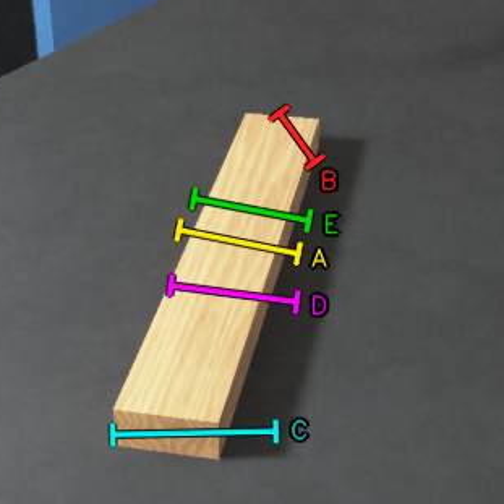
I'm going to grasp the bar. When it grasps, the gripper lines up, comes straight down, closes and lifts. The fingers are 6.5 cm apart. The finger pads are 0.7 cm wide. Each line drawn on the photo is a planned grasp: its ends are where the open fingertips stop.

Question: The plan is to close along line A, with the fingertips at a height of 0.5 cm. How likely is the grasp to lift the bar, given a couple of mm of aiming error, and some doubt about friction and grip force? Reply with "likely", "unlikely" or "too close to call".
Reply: likely
